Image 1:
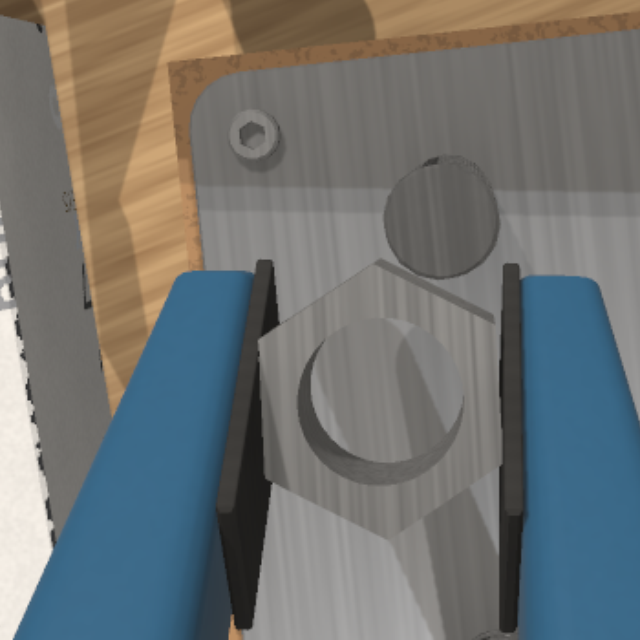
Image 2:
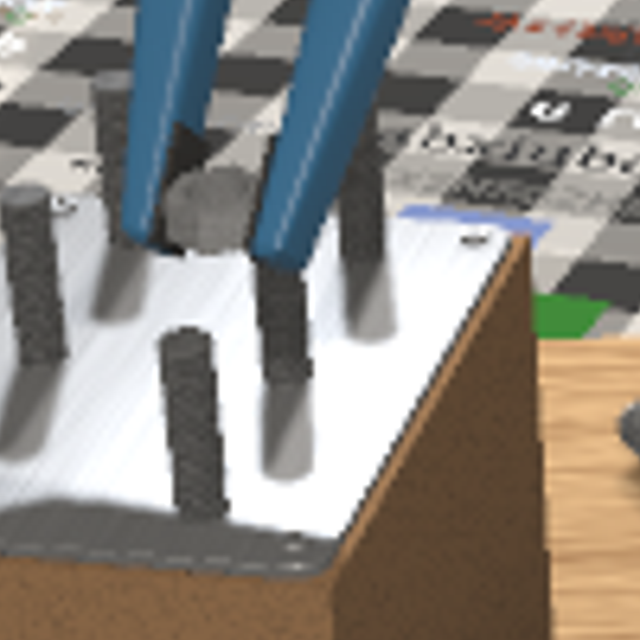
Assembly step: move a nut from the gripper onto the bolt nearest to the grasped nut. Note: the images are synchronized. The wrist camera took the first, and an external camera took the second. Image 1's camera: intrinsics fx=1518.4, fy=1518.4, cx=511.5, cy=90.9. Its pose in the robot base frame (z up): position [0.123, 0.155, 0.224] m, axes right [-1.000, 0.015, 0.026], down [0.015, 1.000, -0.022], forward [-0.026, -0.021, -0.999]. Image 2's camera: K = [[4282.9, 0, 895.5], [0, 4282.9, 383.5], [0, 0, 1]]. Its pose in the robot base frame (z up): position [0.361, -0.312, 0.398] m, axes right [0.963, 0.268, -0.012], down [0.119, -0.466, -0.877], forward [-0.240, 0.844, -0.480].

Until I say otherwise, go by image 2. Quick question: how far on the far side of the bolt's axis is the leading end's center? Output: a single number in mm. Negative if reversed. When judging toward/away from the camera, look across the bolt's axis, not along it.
6.4
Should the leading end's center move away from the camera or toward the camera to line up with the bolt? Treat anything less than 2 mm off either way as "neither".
Toward
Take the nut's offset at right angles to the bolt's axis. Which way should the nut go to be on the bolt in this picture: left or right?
left
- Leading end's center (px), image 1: (387, 384)
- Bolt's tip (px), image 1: (441, 221)
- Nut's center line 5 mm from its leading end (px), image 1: (382, 396)
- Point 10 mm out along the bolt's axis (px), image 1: (437, 232)
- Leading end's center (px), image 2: (221, 232)
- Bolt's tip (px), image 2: (184, 339)
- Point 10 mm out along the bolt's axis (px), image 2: (177, 274)
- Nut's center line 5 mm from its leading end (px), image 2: (217, 200)
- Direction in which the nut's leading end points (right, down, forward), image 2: [0.02, 0.86, 0.51]
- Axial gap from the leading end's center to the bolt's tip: 12.6 mm
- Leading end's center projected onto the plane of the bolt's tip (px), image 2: (229, 313)
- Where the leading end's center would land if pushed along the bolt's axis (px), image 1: (398, 352)
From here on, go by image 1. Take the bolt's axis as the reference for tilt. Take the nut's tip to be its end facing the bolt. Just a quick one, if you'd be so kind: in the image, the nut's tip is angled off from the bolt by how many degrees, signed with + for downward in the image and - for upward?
+2°
